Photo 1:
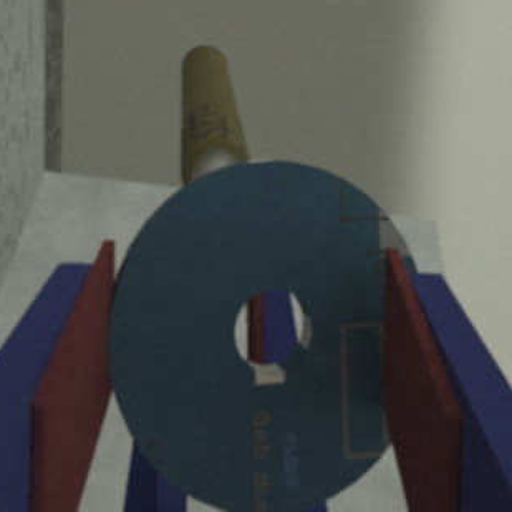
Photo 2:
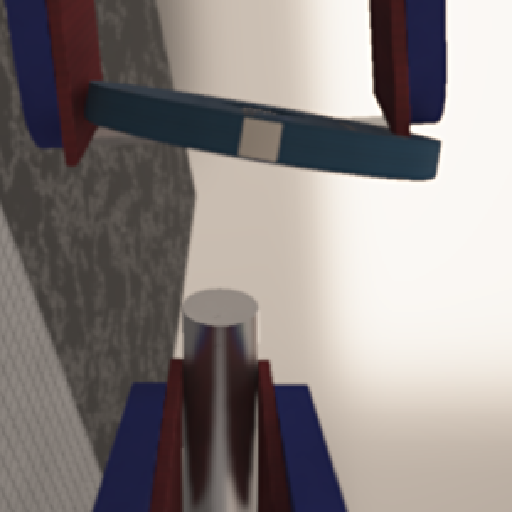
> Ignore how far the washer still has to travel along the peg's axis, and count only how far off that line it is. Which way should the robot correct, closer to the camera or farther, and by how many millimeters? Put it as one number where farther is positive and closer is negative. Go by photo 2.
+1 mm
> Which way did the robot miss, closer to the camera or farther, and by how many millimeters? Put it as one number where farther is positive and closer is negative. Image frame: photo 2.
-1 mm
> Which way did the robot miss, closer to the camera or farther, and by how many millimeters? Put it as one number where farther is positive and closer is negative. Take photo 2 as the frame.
-1 mm
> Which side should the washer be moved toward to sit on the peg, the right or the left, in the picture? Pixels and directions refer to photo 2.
left
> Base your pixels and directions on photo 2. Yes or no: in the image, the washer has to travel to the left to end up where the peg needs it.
Yes
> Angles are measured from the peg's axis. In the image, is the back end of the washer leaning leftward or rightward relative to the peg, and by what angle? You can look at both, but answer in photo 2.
Rightward, 9°
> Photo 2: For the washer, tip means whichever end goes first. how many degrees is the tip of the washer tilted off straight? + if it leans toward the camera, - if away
+14°
